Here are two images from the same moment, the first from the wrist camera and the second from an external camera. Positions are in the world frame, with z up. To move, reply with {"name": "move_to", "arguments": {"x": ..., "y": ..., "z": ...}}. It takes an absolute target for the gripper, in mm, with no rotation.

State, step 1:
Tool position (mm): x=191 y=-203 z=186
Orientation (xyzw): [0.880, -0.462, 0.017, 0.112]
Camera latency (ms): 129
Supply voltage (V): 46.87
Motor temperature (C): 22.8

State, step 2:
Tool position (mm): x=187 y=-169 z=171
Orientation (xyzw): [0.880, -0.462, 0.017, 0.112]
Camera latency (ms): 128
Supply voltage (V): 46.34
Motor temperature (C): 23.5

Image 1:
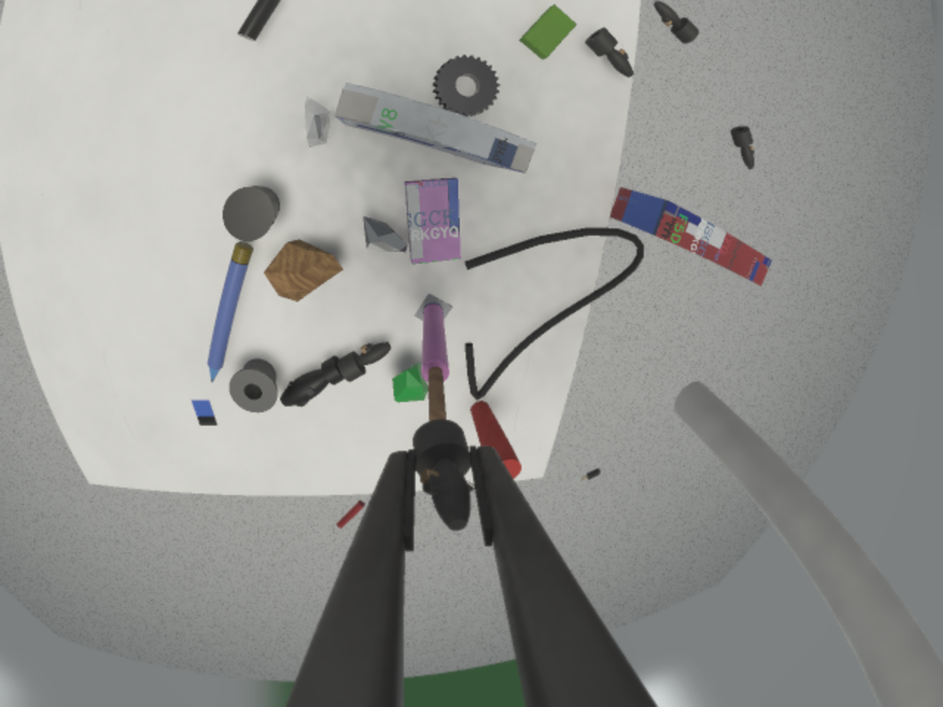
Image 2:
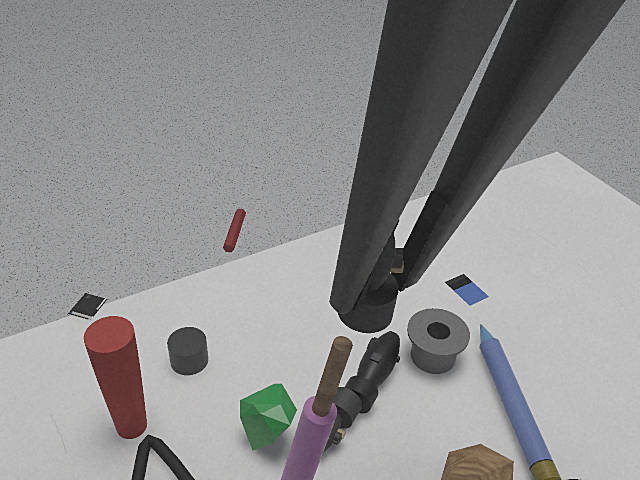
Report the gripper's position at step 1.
x=191 y=-203 z=186
